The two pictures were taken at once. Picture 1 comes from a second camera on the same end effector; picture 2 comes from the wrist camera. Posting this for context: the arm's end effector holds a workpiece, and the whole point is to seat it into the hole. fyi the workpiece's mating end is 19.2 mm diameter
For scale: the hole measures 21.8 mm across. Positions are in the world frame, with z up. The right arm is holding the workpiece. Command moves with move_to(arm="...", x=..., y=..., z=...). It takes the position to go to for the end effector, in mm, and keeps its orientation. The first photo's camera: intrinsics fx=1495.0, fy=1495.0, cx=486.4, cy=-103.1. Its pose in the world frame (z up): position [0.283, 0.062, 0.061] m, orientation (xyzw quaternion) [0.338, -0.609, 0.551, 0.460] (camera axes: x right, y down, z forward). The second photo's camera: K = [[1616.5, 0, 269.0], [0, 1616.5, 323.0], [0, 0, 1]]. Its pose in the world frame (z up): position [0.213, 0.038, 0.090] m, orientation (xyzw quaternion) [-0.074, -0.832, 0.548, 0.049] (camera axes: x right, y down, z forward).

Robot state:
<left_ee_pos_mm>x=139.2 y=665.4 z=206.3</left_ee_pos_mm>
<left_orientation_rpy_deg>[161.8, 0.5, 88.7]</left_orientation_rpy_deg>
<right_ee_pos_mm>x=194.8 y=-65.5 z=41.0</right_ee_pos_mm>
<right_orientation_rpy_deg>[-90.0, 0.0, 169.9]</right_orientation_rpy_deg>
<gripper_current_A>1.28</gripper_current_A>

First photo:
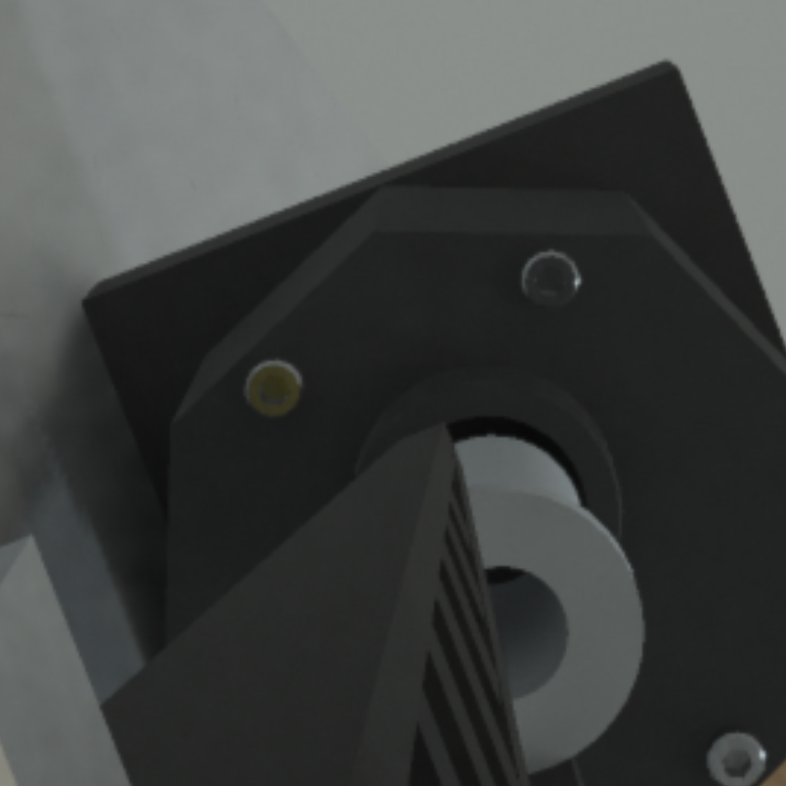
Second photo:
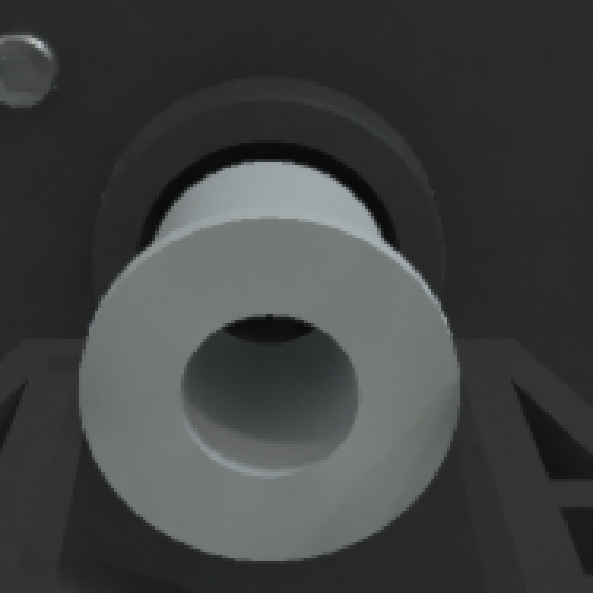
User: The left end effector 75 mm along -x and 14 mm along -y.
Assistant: move_to(arm="left", x=64.2, y=651.4, z=206.3)
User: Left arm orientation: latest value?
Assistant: [161.8, 0.5, 88.7]
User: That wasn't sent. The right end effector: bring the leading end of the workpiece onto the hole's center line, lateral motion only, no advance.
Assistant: move_to(arm="right", x=194.8, y=-65.5, z=40.5)
